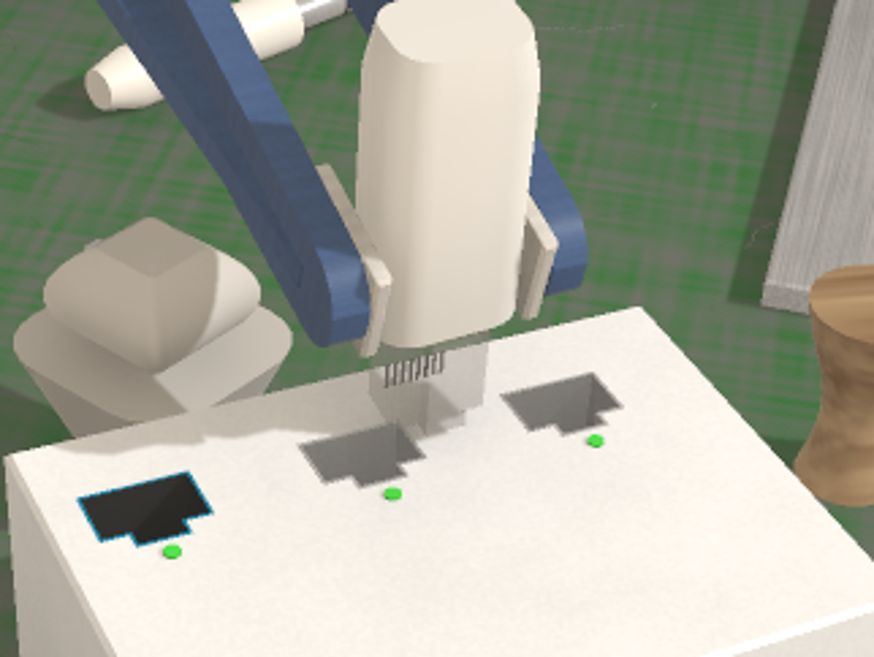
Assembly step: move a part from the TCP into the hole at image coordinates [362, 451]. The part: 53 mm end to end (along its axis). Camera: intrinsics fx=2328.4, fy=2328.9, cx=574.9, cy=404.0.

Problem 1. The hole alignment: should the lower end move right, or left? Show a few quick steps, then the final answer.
Lower end at (425, 401), hole at (362, 451)
Gap along the axis ≈ 1.7 mm
Pushed straight in, it lands at (424, 412)
Its miss has a component of 60.7 px right
Scale that way ≈ 8.68 px/mm
Offset = 60.7 / 8.68 = 7.0 mm
Answer: left
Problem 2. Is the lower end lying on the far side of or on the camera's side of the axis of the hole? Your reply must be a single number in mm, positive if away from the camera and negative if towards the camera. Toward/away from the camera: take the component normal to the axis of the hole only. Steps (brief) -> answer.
Lower end at (425, 401), hole at (362, 451)
Gap along the axis ≈ 1.7 mm
Pushed straight in, it lands at (424, 412)
Its miss has a component of 41.6 px away from the camera
Scale that way ≈ 5.3 px/mm
Offset = 41.6 / 5.3 = 7.8 mm
Answer: 7.8
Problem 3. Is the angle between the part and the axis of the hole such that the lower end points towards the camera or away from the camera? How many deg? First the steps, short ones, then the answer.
Lower end at (425, 401)
50 mm back along its center line: (453, 45)
If it were straight, that would be at (447, 16)
The difference has a component of 25.7 px towards the camera
At about 4.62 px/mm, that's 25.7 / 4.62 = 5.6 mm
Its tail end leans asin(5.6 / 50) = 6° that way, so its lower end points away from the camera
Answer: away, 6°
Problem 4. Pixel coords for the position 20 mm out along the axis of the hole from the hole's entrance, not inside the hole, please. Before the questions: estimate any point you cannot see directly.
(367, 307)
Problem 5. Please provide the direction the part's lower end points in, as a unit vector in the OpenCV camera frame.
[-0.10, 0.72, 0.68]
